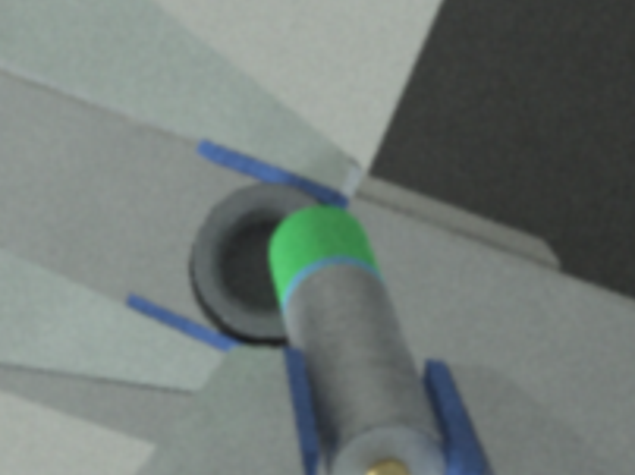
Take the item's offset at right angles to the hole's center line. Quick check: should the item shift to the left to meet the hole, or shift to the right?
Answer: It should shift to the left.
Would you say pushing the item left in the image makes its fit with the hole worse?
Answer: No
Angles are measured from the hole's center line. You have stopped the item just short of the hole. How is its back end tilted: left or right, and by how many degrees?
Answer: Right, 6°
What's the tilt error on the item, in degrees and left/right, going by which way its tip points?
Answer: 6° left
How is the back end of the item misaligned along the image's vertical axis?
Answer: Tilted down
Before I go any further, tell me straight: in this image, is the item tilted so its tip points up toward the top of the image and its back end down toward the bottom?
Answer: Yes
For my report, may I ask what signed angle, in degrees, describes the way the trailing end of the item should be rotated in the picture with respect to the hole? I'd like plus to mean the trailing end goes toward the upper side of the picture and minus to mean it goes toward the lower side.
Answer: +29°
